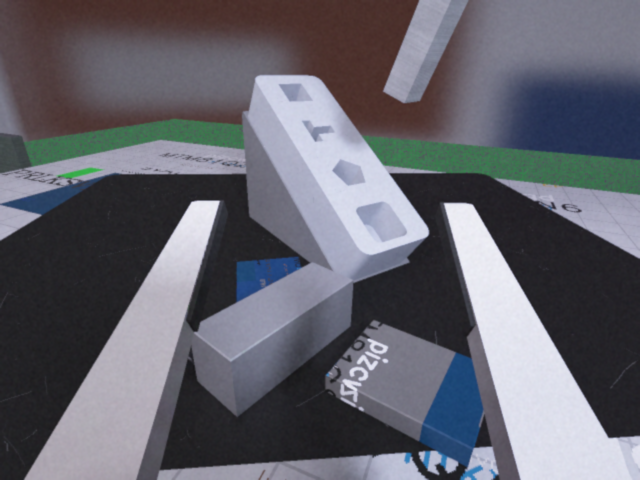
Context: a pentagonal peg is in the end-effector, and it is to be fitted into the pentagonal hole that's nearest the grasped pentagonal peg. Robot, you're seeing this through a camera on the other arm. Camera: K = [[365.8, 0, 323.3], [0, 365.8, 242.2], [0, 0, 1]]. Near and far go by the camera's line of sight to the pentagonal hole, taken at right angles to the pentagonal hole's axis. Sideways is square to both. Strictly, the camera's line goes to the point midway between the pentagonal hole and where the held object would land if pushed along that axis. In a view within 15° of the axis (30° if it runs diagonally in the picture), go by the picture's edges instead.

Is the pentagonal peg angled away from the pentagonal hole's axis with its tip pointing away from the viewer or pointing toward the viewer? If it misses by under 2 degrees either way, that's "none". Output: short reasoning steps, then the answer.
If it were straight, the pentagonal peg would be seen about 64° from end-on
It's seen about 69° from end-on
Its rear end leans 69 - 64 = 5° away from the viewer, so its tip points toward the viewer
Answer: Toward
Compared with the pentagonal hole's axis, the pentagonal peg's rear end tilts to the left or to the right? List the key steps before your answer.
Tip at [400, 93]
30 mm back along its center line: [423, 41]
If it were straight, that would be at [427, 45]
The difference has a component of 5.6 px to the left
At about 1.83 px/mm, that's 5.6 / 1.83 = 3.1 mm
Its rear end leans asin(3.1 / 30) = 6° that way, so its tip points to the right
Answer: Left
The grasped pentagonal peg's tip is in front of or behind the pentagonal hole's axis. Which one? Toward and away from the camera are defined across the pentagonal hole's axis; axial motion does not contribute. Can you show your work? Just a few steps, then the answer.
Tip at [400, 93], pentagonal hole at [349, 172]
Gap along the axis ≈ 74.2 mm
Pushed straight in, it lands at [353, 177]
Its miss has a component of 2.1 px toward the viewer
Scale that way ≈ 0.84 px/mm
Offset = 2.1 / 0.84 = 2.5 mm
Answer: In front
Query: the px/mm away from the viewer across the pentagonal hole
0.8
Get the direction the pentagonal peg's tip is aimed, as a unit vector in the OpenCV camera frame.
[-0.26, 0.65, 0.71]
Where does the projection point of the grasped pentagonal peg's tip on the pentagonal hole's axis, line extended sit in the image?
[395, 87]
